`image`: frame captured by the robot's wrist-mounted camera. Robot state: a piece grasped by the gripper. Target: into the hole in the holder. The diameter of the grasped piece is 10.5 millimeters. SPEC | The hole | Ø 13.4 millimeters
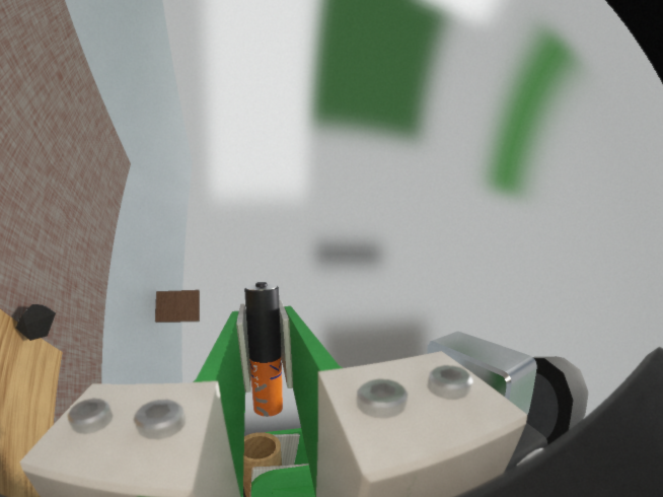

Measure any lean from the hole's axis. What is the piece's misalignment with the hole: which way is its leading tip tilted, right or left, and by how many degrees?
Left, 2 degrees

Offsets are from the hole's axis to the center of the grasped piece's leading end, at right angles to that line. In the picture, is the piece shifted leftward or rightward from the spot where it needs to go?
It's shifted rightward.
